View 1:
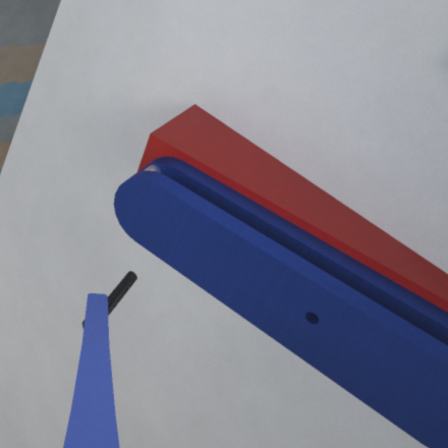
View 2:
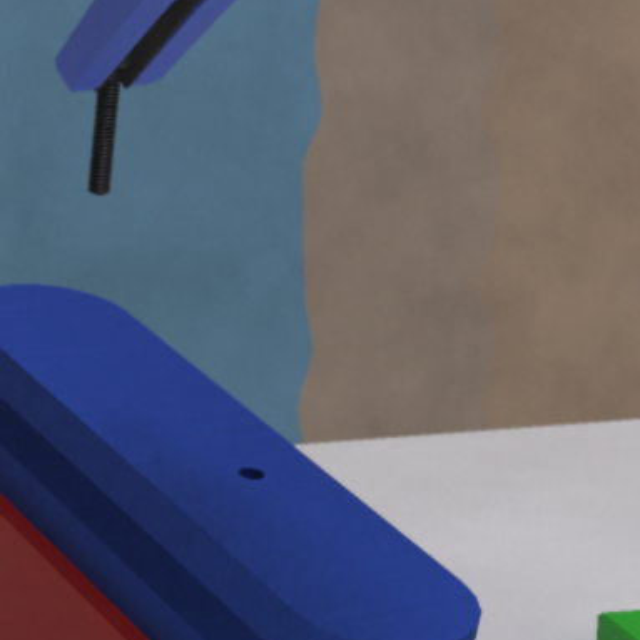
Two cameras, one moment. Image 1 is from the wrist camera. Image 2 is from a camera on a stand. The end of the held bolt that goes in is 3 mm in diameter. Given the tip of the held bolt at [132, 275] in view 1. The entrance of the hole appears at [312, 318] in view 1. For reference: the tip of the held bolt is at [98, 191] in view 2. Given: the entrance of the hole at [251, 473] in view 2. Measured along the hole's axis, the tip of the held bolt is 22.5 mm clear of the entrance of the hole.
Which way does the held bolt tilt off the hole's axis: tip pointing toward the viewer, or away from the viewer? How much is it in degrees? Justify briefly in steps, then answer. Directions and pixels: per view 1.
If it were straight, the held bolt would be seen about 47° from end-on
It's seen about 51° from end-on
Its rear end leans 51 - 47 = 4° away from the viewer, so its tip points toward the viewer
Answer: 4 degrees toward
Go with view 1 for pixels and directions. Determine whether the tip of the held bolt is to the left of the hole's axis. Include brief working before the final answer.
Tip at [132, 275], hole at [312, 318]
Gap along the axis ≈ 22.5 mm
Pushed straight in, it lands at [171, 235]
Its miss has a component of 162.2 px to the left
Scale that way ≈ 4.02 px/mm
Offset = 162.2 / 4.02 = 40.3 mm
Answer: yes
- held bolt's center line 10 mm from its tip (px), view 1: [112, 300]
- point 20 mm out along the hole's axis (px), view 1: [291, 371]
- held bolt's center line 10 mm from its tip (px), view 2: [105, 121]
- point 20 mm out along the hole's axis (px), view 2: [277, 328]
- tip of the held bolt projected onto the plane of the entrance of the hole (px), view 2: [76, 345]
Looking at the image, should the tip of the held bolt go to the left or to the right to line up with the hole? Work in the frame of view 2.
right
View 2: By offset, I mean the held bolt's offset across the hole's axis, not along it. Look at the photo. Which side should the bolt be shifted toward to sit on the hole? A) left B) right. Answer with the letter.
B
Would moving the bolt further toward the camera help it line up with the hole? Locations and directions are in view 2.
Yes
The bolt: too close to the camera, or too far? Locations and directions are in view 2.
Too far
